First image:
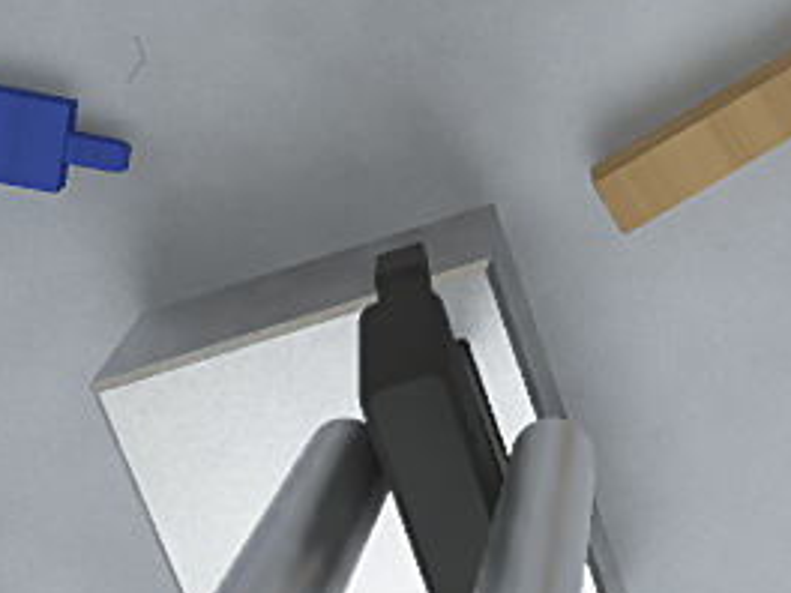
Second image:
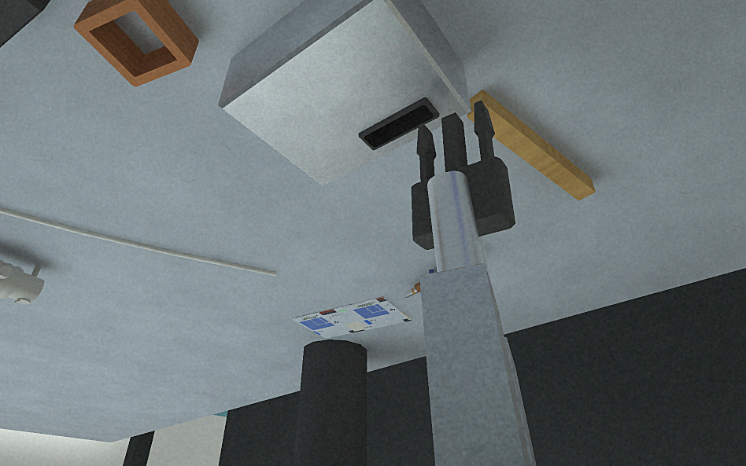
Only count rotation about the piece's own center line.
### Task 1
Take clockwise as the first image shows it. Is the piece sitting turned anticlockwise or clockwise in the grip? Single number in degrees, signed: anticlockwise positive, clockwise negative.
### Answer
14
